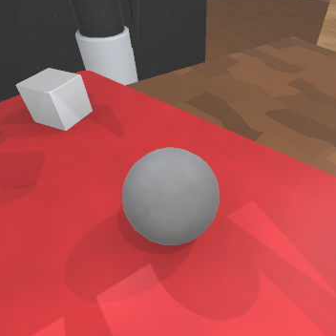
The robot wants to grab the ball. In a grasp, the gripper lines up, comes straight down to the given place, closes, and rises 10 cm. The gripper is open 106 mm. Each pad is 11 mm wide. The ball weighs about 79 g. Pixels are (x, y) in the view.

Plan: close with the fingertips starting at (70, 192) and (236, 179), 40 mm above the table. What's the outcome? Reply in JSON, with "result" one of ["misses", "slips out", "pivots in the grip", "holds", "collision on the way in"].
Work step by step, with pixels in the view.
Way in: clear.
The fingers overlap it by 24 mm from their tips.
Width at the pads: 60 mm
Once gripped, the pads press on it about 10° from head-on.
Weight: about 79 g
Center of mass: (171, 196), 2 mm horizontally from the middle of where it's gripped
The pads can hold that.
Answer: {"result": "holds"}
